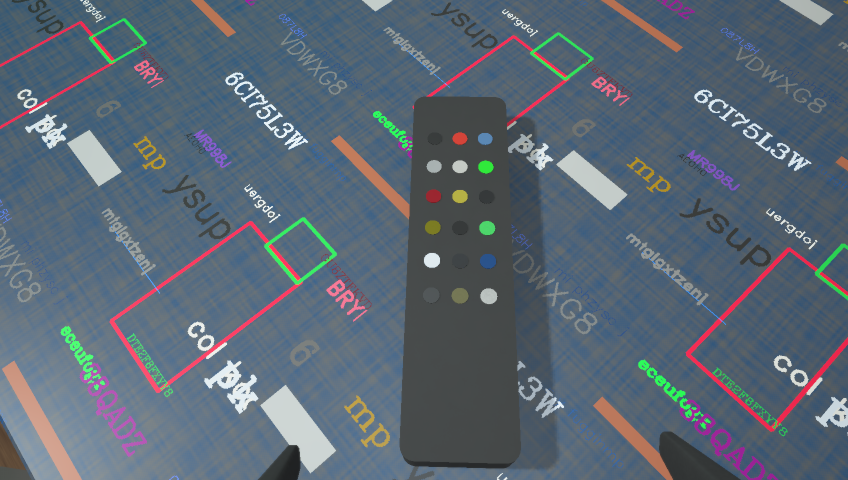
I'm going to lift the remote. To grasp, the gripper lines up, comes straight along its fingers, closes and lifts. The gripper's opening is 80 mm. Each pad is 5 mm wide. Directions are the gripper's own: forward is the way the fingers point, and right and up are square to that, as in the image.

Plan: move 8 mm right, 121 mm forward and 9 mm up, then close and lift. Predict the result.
The fingers miss it, and close on air.

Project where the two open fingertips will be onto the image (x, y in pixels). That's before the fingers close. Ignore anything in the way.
[373, 265] and [565, 258]

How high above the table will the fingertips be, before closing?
25 mm
